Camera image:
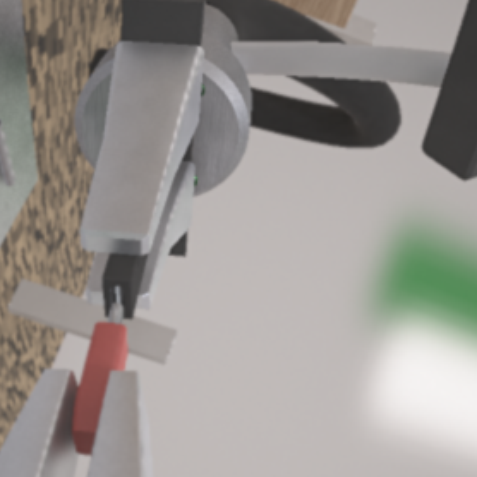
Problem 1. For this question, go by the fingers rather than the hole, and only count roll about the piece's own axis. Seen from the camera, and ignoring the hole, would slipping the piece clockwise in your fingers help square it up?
No
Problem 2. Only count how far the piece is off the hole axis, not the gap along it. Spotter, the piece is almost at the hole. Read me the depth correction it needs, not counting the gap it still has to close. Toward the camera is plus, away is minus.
+1.4 mm
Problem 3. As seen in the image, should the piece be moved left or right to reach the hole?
Left
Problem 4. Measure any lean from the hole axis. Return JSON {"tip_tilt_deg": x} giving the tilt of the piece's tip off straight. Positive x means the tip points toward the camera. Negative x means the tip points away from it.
{"tip_tilt_deg": 2}
